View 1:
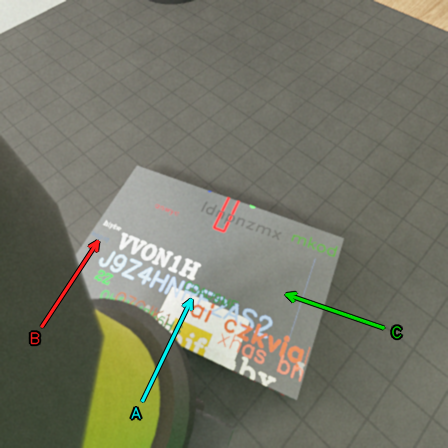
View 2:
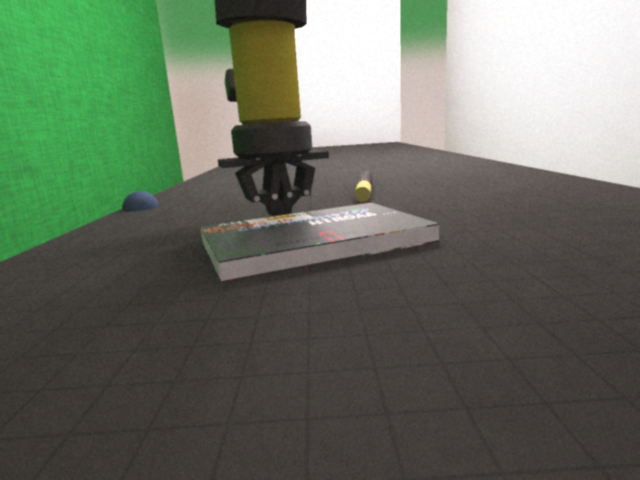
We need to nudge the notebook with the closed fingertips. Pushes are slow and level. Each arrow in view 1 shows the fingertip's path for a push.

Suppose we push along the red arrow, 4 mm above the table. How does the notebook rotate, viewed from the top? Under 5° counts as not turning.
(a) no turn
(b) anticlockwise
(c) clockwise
c

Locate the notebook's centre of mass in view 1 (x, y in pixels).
[203, 265]
